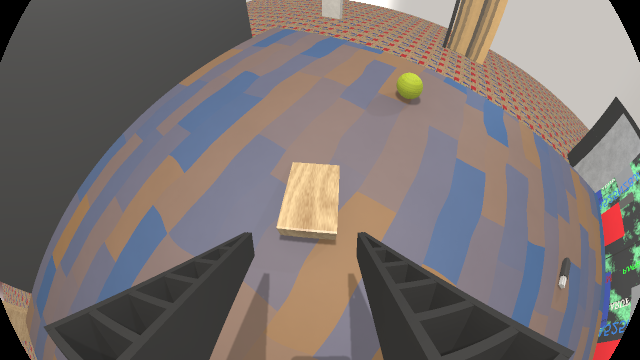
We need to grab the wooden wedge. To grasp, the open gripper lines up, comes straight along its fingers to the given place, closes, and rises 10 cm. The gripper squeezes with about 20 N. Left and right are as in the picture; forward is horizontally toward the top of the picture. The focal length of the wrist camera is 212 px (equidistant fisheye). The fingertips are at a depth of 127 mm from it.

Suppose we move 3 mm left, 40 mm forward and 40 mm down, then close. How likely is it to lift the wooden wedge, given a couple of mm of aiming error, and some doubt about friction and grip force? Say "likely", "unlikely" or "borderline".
borderline

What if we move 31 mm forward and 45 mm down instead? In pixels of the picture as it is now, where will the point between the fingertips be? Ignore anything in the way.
[308, 222]

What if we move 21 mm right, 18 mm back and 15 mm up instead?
[341, 270]

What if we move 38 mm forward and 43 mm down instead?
[308, 215]

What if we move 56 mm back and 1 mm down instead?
[302, 335]

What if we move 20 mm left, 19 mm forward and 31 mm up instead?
[264, 195]

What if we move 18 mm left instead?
[275, 245]

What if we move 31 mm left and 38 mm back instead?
[251, 301]

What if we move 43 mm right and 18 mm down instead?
[366, 250]
